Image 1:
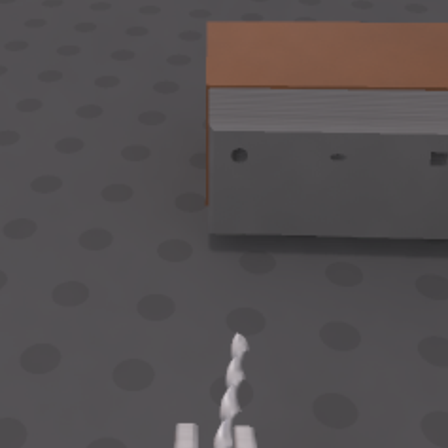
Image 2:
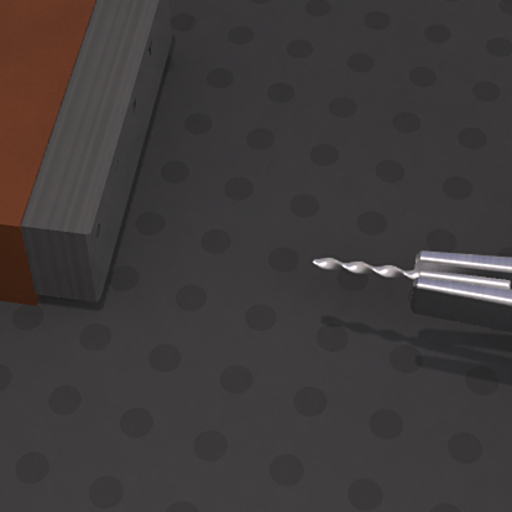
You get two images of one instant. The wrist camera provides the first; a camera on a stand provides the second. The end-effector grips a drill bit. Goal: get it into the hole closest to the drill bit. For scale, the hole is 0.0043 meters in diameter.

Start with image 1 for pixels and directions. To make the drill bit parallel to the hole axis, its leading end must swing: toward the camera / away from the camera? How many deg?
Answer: Toward, 10°

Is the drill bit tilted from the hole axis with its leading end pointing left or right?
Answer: Right
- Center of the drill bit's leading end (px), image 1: x=241, y=340
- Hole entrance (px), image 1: x=239, y=155
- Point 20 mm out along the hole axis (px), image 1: x=241, y=202
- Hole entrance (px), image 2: x=98, y=230
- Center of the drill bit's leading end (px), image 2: x=314, y=261
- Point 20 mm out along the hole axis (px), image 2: x=165, y=239
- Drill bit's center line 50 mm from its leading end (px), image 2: x=492, y=284
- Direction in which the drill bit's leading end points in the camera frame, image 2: [-0.93, -0.07, 0.36]
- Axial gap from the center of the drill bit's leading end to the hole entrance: 63.6 mm
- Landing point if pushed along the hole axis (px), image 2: x=97, y=234
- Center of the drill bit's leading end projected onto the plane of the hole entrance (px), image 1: x=235, y=157

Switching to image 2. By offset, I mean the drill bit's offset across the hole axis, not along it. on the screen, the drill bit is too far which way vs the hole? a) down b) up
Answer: a
